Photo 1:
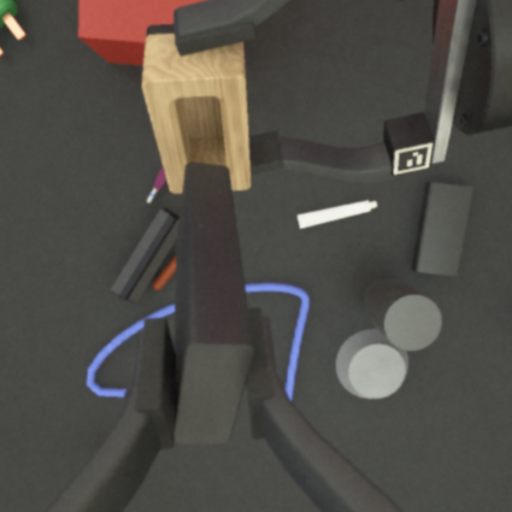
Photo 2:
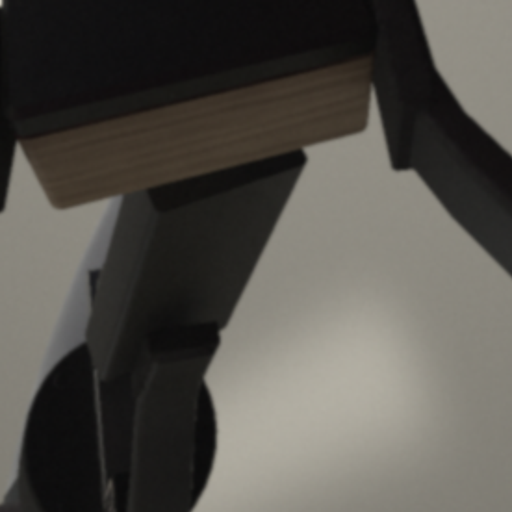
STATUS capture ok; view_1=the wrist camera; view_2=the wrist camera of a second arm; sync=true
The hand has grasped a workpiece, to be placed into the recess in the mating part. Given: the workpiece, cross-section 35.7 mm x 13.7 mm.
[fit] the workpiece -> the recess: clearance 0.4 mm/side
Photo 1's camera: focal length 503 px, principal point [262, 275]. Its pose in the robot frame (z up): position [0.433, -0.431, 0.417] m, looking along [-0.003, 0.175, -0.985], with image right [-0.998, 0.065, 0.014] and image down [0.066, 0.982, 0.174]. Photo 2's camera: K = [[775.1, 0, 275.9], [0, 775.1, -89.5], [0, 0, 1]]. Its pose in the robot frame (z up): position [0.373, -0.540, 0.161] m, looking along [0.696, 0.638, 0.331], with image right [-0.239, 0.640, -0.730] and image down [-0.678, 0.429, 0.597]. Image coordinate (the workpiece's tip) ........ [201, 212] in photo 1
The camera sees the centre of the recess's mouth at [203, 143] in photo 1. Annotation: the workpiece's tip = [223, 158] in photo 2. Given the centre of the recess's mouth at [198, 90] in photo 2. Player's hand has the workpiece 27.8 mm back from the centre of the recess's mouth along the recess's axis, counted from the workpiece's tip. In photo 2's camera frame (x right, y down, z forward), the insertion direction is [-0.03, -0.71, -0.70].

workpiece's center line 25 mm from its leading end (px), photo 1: [203, 260]
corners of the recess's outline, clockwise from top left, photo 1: [173, 102], [219, 100], [227, 176], [189, 179]
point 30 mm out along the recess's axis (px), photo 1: [203, 212]
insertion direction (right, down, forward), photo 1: [-0.06, -0.87, 0.49]
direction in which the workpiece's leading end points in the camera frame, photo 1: [-0.12, -0.66, 0.75]
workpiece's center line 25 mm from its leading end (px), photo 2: [197, 225]
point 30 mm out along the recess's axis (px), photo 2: [212, 170]
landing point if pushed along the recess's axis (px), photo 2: [212, 82]
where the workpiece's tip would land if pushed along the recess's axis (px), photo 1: [201, 148]

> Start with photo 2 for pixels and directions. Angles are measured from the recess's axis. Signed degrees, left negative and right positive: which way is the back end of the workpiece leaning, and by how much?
-19°

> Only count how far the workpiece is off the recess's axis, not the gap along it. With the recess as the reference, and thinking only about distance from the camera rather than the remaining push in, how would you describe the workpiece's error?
Further from the camera than the target

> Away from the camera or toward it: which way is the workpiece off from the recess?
away

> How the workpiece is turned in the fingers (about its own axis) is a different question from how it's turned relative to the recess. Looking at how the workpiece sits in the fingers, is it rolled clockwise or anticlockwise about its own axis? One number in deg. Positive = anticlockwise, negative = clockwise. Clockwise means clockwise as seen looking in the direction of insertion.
-14

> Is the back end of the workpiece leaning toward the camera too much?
Yes

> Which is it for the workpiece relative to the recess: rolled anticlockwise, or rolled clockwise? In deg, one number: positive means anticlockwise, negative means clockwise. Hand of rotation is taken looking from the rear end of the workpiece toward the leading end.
-14

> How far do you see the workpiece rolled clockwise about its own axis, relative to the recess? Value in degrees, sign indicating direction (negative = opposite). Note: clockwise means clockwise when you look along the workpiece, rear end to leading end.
14
